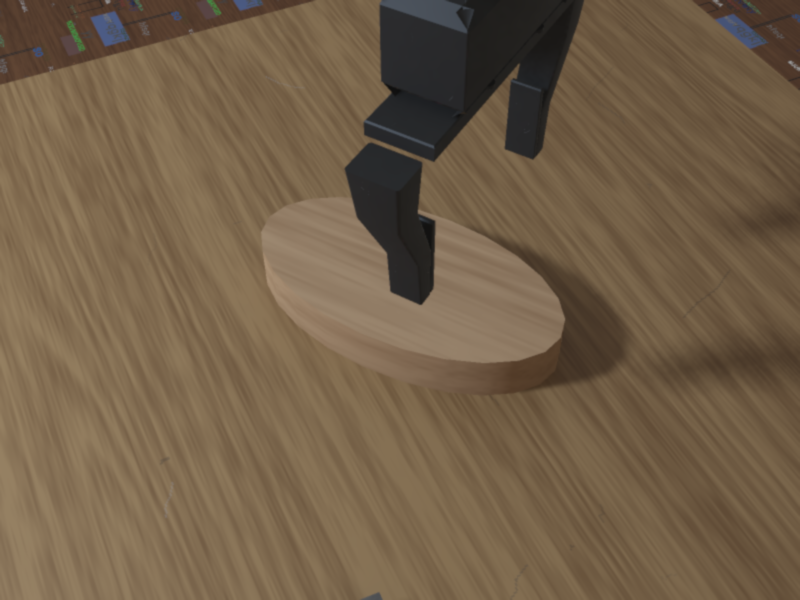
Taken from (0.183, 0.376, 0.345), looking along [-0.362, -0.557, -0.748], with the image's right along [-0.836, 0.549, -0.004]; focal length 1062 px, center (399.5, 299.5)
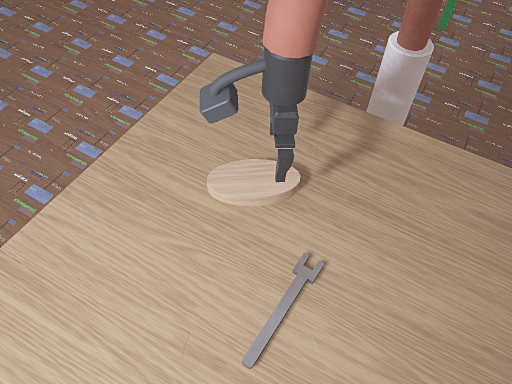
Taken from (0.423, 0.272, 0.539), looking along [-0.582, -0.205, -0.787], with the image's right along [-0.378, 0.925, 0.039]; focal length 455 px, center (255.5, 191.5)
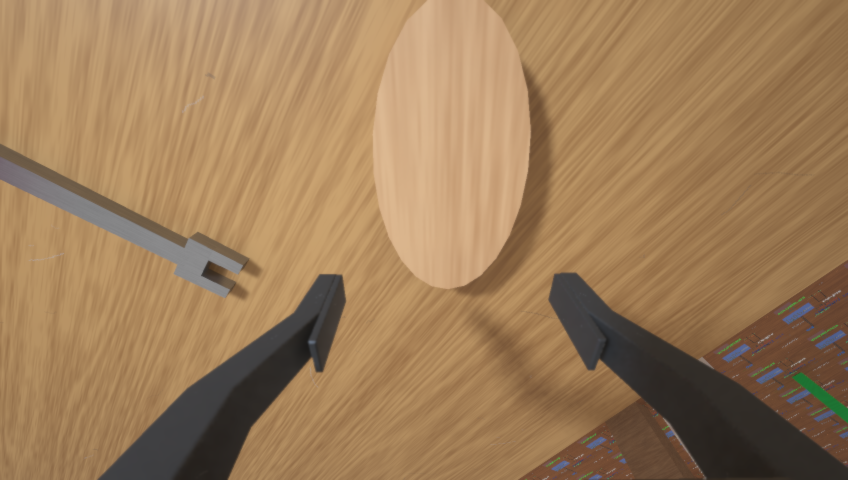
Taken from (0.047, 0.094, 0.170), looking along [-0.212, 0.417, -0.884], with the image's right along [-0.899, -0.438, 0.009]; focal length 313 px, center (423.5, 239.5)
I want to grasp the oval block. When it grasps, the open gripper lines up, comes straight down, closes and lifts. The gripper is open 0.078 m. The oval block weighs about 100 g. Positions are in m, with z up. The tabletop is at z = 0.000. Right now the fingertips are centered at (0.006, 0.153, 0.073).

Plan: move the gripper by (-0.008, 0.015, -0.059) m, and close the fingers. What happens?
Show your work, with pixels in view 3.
Open fingertips: (372, 249) and (508, 249)
Their height above the table: 0.014 m
Way in: clear.
The fingers overlap it by 0.007 m from their tips.
Width at the pads: 0.057 m
Once gripped, the pads press on it about 20° from head-on.
Weight: about 100 g
Center of mass: (449, 166), 0.047 m horizontally from the middle of where it's gripped
The pads can hold that.
Answer: It's held firmly, and lifts cleanly.

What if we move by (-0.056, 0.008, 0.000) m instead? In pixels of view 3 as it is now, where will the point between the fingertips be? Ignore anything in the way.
(554, 346)

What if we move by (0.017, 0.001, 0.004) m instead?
(405, 279)

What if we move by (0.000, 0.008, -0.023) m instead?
(435, 269)

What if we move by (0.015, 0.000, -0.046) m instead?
(414, 221)
